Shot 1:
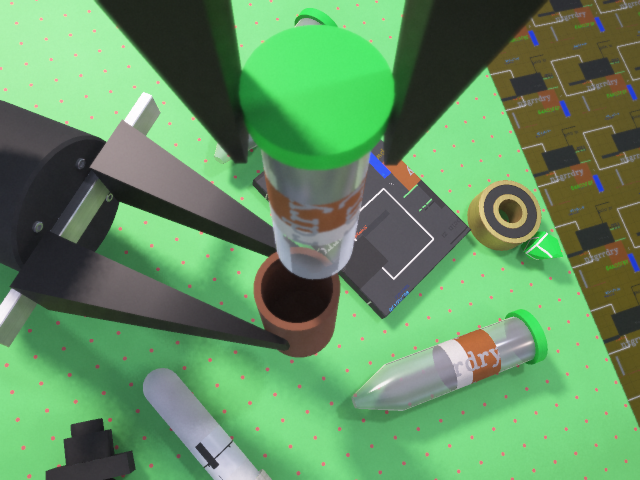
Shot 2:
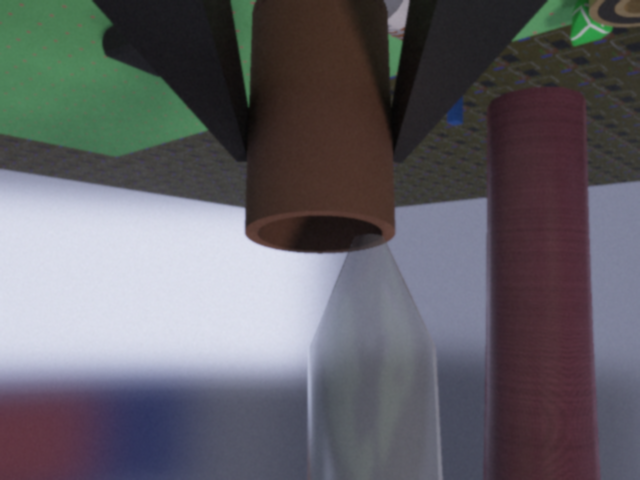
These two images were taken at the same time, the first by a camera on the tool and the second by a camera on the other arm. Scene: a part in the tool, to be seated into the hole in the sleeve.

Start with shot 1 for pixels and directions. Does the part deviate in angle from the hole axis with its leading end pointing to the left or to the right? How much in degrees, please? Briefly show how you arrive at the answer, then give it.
Leading end at (314, 264)
50 mm back along its center line: (315, 213)
If it were straight, that would be at (314, 213)
The difference has a component of 0.2 px to the right
At about 3.17 px/mm, that's 0.2 / 3.17 = 0.1 mm
Its back end leans asin(0.1 / 50) = 0° that way
=> 0°

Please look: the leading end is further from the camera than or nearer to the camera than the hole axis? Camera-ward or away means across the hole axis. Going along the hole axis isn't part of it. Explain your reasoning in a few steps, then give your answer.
Shot 1: leading end at (314, 264), hole at (297, 287)
Shot 2: leading end at (369, 238), hole at (319, 234)
Let g be the gap along the axis, d the offset away from shot 1's camera, and s the offset to the right in shot 1
s ≈ 7.1 mm
In shot 1 it looks 8.3 mm out along the axis: 0.29 g + 0.96 d - 0.05 s = 8.3
In shot 2 it looks 0.8 mm out along the axis: 0.96 g - 0.13 d + 0.25 s = 0.8
Solving: g = 0.2 mm, d = 9.0 mm
=> Further

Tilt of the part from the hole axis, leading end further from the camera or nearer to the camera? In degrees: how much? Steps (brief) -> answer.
If it were straight, the part would be seen about 19° from end-on
It's seen about 19° from end-on
Its back end leans 19 - 19 = 0°
=> 0°
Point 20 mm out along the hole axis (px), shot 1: (295, 271)
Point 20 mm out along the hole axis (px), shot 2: (319, 323)
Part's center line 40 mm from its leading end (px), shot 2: (373, 421)
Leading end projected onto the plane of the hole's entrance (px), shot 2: (369, 237)
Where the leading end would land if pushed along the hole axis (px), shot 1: (314, 264)
